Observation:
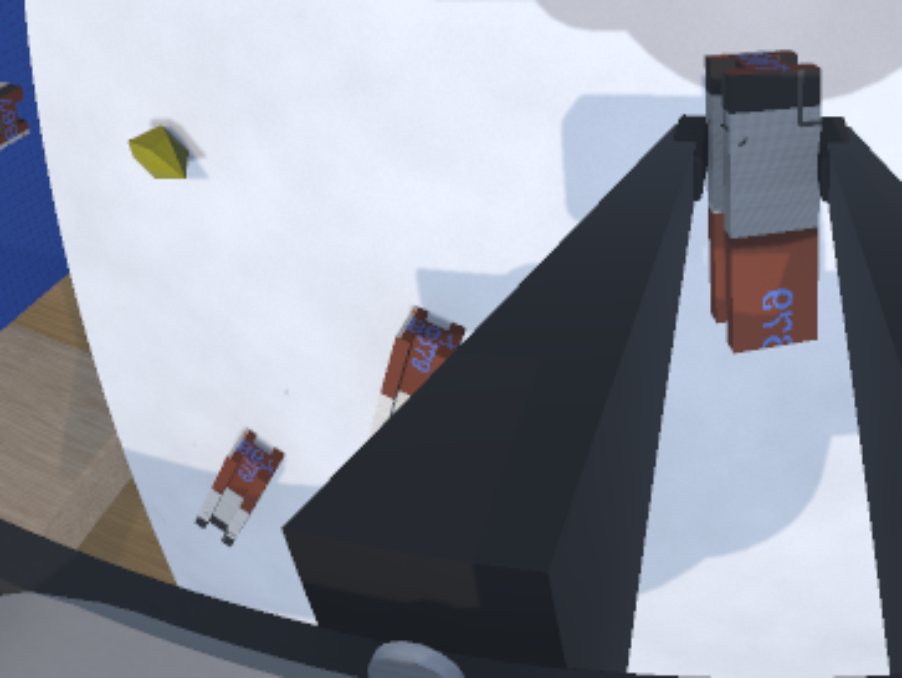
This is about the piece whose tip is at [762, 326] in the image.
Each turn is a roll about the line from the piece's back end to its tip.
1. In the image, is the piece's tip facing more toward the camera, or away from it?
away
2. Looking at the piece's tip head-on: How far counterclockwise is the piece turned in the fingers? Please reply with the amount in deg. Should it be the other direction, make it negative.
-18
